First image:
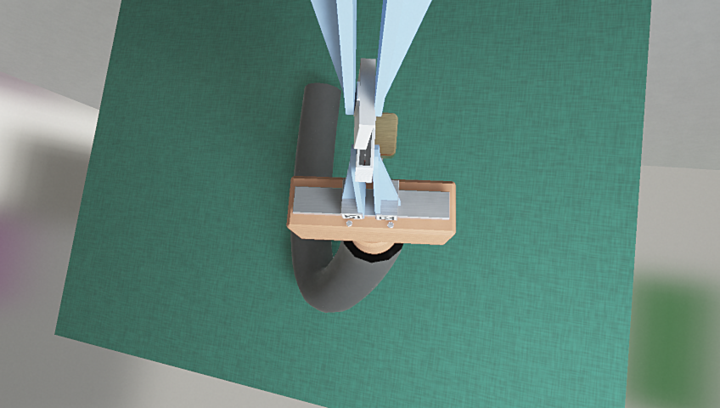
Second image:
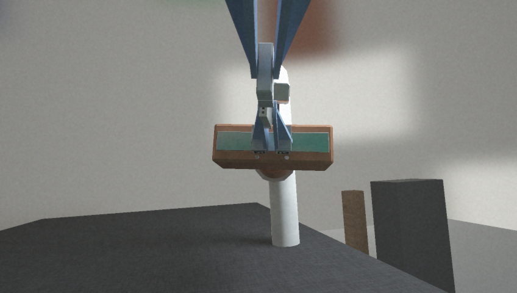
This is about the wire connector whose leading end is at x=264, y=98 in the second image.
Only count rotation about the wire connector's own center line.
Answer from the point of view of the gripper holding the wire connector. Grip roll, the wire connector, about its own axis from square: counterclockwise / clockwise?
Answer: counterclockwise

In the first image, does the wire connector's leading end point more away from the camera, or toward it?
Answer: away

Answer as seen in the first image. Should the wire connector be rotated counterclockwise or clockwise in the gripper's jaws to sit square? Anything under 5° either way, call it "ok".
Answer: ok
